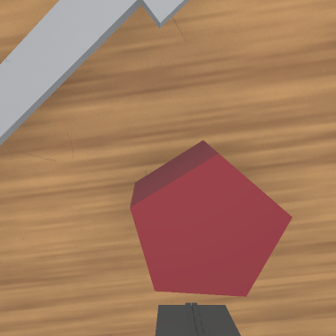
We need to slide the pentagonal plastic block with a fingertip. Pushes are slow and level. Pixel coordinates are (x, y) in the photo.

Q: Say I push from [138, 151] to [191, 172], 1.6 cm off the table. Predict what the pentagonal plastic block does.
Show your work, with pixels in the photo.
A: In the photo, it goes mostly right.
The center of mass is at [201, 219]. Projected to the push's height, it's at [199, 215].
The push's line passes above the center of mass.
Pushing right, above the center of mass, turns it clockwise.
Answer: It slides, and turns clockwise by about 25° (seen from above).
